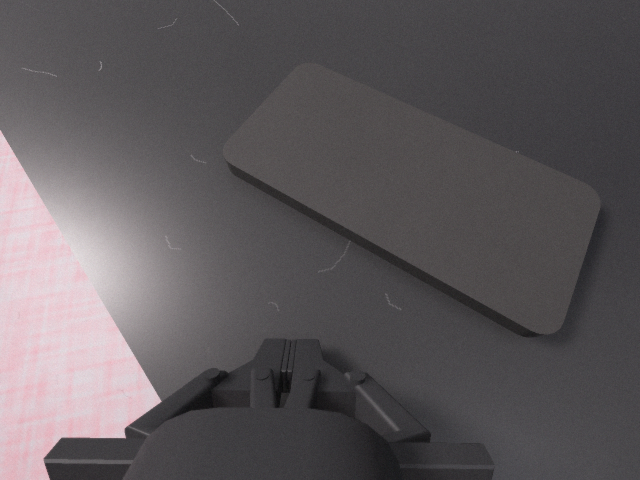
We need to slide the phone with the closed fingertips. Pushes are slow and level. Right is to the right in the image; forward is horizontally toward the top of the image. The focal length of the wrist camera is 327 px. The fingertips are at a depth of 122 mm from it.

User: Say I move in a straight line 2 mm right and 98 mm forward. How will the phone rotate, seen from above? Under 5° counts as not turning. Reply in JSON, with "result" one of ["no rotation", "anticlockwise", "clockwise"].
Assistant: {"result": "clockwise"}

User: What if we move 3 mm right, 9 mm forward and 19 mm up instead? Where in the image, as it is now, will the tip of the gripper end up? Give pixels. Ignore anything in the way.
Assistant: (298, 316)
